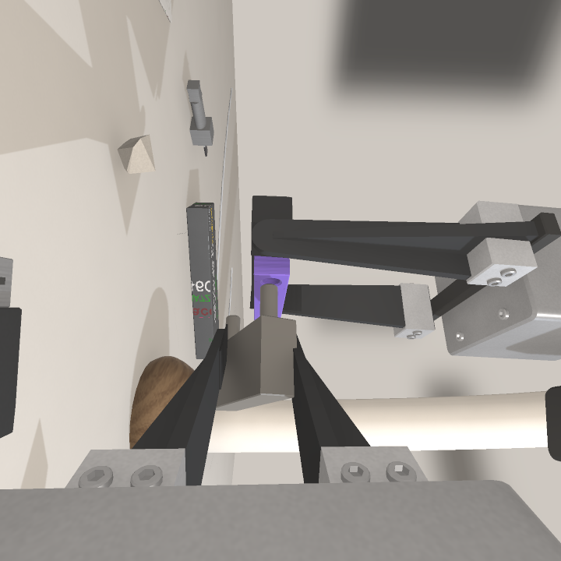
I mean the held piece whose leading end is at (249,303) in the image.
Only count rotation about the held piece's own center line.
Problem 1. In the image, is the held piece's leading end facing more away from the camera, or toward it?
Away

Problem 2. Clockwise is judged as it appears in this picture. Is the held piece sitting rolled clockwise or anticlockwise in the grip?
Clockwise

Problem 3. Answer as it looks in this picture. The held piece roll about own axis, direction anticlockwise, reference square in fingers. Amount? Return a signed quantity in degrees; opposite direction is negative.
-23.3
